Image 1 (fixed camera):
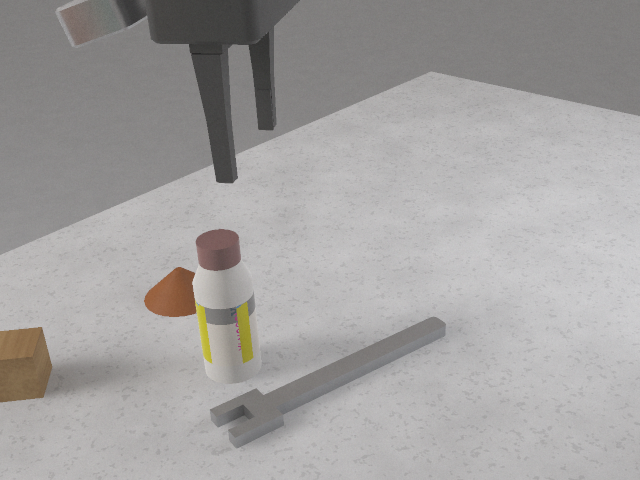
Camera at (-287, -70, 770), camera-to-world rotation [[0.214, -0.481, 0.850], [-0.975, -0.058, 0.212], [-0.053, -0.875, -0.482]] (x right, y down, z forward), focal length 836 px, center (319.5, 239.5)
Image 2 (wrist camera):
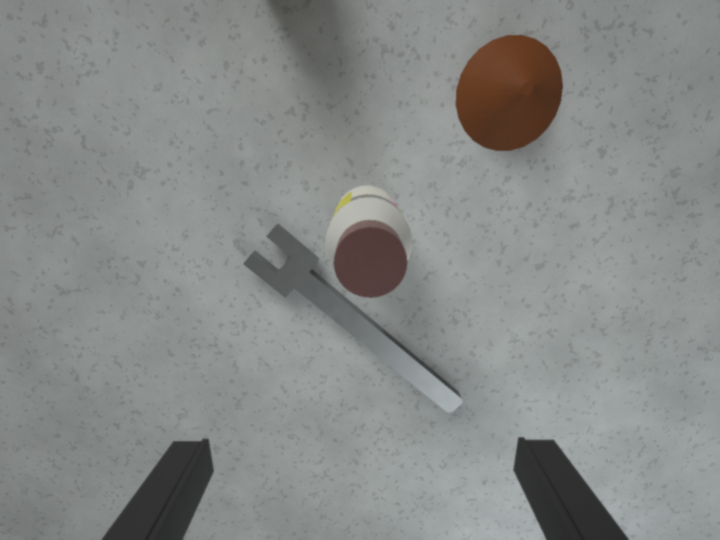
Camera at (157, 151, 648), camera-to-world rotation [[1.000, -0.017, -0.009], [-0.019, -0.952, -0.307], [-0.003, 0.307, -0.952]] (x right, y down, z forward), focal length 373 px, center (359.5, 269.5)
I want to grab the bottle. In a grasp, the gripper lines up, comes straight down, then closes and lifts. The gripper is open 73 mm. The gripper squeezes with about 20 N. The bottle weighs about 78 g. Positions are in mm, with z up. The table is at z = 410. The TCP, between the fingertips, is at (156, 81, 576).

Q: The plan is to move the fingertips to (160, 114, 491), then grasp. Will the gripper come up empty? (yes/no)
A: no
